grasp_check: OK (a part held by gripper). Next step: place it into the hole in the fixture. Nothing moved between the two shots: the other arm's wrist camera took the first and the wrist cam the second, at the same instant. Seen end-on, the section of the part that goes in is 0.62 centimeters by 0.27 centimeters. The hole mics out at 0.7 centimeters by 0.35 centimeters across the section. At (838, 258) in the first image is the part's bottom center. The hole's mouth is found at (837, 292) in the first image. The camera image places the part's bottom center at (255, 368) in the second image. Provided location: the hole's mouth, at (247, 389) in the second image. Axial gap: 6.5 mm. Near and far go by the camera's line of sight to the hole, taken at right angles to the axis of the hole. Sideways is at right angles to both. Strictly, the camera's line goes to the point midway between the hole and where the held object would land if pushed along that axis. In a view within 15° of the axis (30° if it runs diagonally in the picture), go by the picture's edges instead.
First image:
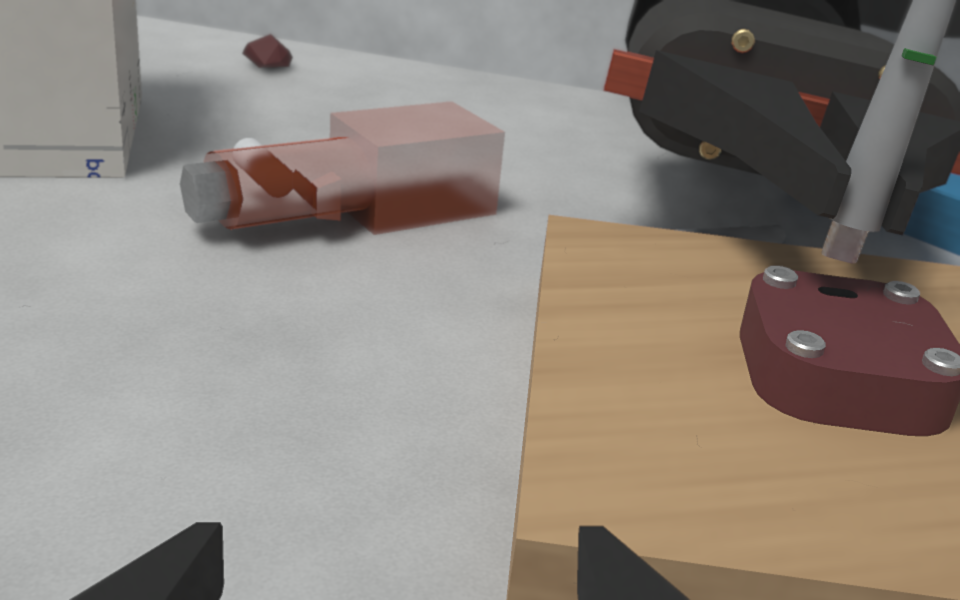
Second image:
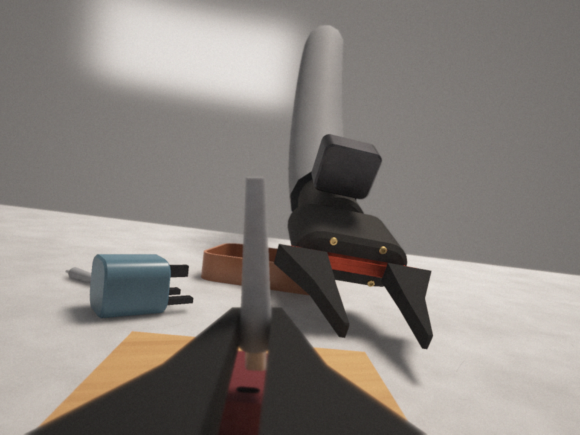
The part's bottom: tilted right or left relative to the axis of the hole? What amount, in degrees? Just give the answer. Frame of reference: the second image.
Right, 6°

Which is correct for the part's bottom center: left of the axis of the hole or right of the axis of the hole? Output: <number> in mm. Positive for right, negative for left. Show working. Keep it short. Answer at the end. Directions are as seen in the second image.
Bottom at (255, 368), hole at (247, 389)
Gap along the axis ≈ 6.5 mm
Pushed straight in, it lands at (253, 390)
Its miss has a component of 5.3 px right
Scale that way ≈ 3.47 px/mm
Offset = 5.3 / 3.47 = 1.5 mm
Answer: +1.5

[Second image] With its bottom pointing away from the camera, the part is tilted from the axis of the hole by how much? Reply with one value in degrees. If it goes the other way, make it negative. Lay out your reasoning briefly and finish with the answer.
If it were straight, the part would be seen about 66° from end-on
It's seen about 61° from end-on
Its upper end leans 66 - 61 = 5° towards the camera, so its bottom points away from the camera
Answer: +5

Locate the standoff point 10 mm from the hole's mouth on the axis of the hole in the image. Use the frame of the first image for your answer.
(852, 241)

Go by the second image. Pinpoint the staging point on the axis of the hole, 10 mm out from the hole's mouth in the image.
(251, 356)

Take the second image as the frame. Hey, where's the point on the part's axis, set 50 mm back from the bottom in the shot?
(255, 195)

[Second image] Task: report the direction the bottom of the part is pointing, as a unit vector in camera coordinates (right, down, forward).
[-0.01, 0.99, 0.14]

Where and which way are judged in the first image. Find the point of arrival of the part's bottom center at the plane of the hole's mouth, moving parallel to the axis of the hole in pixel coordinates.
(829, 291)
